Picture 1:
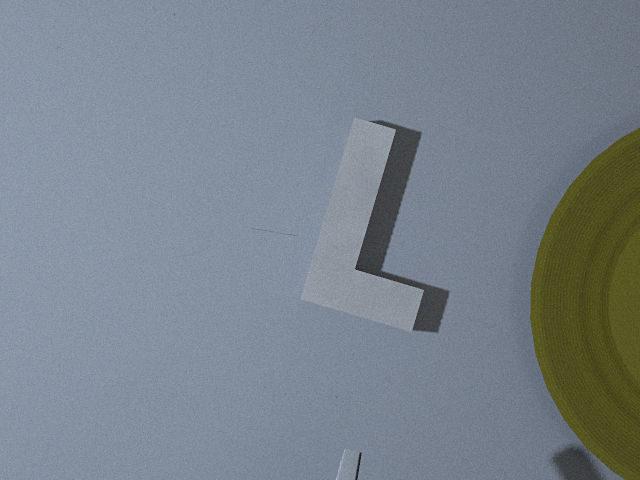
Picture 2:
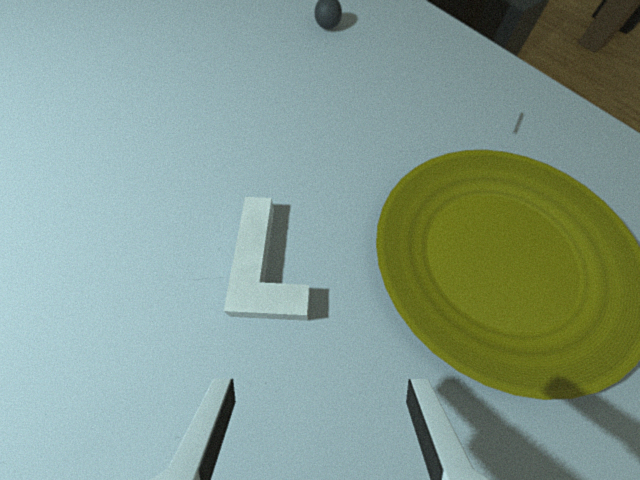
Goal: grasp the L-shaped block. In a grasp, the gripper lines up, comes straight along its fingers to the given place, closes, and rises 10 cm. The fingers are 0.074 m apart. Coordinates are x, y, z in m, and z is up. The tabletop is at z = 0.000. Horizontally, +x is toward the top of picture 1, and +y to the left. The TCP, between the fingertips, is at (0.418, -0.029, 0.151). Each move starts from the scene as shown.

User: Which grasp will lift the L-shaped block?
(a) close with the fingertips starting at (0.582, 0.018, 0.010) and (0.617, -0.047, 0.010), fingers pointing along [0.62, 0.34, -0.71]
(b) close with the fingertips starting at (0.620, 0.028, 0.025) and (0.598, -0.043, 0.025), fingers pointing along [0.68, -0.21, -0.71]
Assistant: (b)

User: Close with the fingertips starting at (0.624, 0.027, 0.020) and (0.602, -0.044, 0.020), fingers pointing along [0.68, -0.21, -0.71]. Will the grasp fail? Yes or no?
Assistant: No

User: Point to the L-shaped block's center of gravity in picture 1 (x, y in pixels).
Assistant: (357, 238)

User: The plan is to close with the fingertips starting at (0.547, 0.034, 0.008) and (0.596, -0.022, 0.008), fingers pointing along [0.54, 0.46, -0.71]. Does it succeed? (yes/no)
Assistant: no

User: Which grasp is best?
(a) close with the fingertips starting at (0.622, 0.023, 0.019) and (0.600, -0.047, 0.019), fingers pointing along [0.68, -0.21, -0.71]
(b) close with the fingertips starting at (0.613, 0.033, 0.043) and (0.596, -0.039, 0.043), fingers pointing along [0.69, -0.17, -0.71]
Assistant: (a)

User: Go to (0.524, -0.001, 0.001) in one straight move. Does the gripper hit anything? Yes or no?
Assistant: Yes
